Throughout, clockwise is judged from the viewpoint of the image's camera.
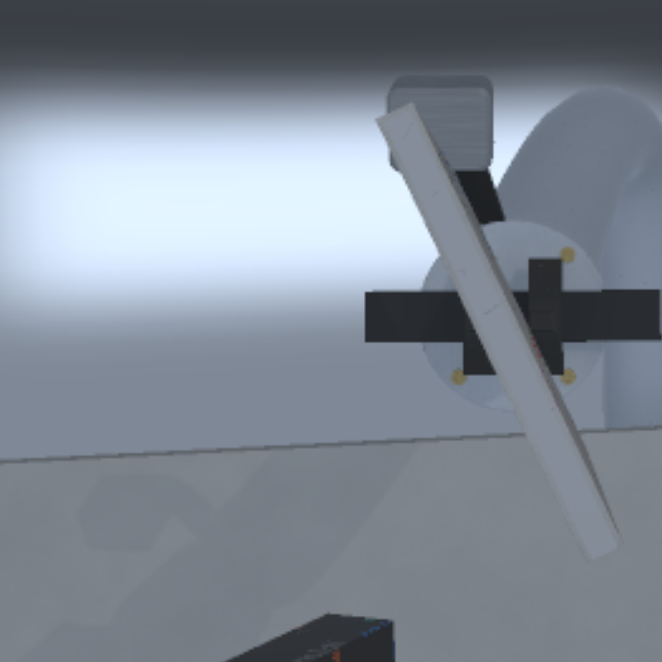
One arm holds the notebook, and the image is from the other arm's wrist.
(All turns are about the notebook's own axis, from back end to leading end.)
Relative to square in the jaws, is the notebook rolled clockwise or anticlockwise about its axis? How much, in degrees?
anticlockwise, 25°
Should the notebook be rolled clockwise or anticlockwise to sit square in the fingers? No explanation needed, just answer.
clockwise
